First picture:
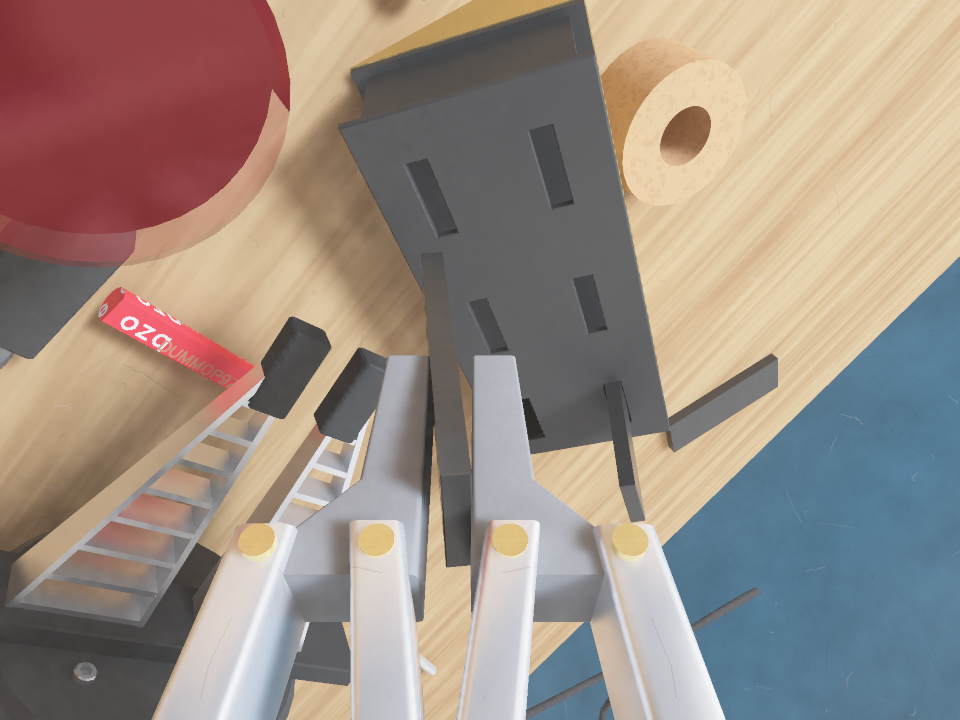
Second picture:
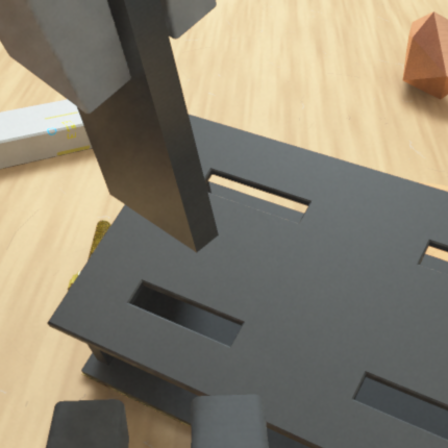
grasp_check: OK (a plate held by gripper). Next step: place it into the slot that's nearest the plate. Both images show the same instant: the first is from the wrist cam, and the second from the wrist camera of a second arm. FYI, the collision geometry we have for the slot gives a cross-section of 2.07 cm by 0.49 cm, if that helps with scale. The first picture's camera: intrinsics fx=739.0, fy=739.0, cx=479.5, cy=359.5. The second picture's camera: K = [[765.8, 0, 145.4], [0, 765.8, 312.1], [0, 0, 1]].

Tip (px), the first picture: [434, 296]
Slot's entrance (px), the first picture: [432, 200]
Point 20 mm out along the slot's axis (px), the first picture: [428, 260]
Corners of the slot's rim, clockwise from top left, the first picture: [404, 165], [426, 159], [457, 233], [437, 238]
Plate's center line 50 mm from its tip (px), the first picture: [454, 488]
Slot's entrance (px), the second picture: [184, 312]
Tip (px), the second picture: [161, 214]
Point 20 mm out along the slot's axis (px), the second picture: [162, 252]
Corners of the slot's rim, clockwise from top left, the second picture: [141, 280], [242, 322], [229, 346], [128, 302]
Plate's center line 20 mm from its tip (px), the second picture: [124, 99]
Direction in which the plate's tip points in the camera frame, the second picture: [0.24, 0.62, 0.74]
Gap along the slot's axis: 29.4 mm
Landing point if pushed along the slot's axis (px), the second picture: [193, 309]
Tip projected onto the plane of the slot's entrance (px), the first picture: [439, 203]
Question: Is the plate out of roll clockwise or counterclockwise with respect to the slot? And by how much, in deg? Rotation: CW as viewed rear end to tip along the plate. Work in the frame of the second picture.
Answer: Clockwise, 17.3°
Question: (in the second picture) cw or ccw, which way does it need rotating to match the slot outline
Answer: ccw
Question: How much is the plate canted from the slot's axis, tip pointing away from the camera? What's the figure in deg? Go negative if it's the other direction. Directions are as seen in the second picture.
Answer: -11.9
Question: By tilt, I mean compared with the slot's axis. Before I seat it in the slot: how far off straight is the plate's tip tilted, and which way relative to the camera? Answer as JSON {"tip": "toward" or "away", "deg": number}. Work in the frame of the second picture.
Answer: {"tip": "toward", "deg": 11.9}
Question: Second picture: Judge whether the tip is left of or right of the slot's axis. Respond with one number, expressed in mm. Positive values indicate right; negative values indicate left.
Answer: 1.8
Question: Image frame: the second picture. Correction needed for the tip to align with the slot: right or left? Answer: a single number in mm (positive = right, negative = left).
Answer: -1.8
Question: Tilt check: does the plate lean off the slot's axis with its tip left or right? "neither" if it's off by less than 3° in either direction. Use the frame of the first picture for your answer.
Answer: Left
